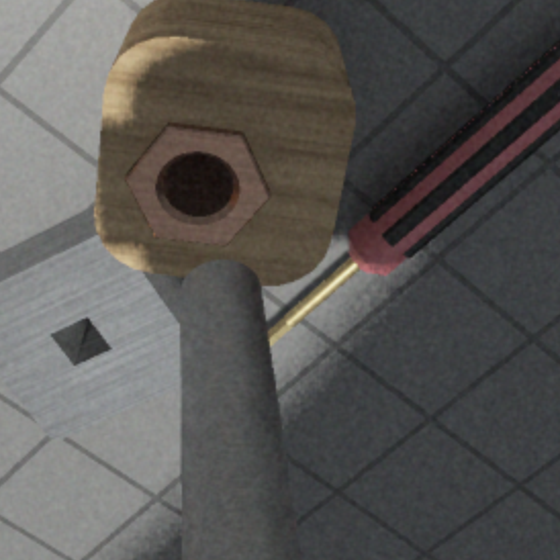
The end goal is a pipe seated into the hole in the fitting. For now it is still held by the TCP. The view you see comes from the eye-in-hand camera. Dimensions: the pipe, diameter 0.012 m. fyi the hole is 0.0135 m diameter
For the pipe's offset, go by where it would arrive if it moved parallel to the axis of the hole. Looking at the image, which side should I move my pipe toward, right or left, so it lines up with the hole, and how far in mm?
Left, 5.5 mm
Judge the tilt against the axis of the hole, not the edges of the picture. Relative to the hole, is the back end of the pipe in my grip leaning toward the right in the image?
Yes
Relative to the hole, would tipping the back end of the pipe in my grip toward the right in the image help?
No
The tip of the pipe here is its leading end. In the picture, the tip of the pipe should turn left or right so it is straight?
right
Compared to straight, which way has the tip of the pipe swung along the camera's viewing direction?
Toward the camera
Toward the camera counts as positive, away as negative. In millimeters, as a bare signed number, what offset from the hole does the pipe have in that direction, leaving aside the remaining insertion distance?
4.0
